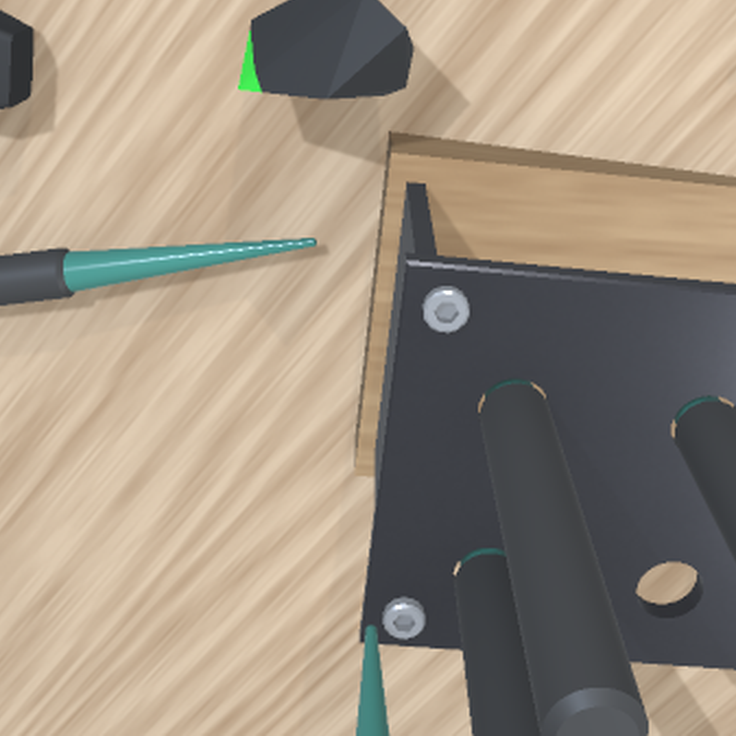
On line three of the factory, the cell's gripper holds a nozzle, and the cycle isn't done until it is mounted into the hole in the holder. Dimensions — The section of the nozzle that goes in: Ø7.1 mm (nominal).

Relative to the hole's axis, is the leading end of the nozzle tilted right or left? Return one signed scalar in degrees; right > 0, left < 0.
-1
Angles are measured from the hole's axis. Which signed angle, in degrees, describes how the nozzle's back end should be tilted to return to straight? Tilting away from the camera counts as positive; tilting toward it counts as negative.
+2°
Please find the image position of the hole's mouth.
(670, 590)
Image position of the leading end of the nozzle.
(371, 630)
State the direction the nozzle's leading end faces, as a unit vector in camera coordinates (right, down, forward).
[-0.03, -0.29, 0.96]
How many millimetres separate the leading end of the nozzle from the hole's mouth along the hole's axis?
5.5 mm
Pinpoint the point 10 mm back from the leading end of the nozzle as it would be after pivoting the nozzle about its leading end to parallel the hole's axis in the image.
(371, 685)
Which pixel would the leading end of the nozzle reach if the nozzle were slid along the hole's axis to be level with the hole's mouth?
(371, 602)
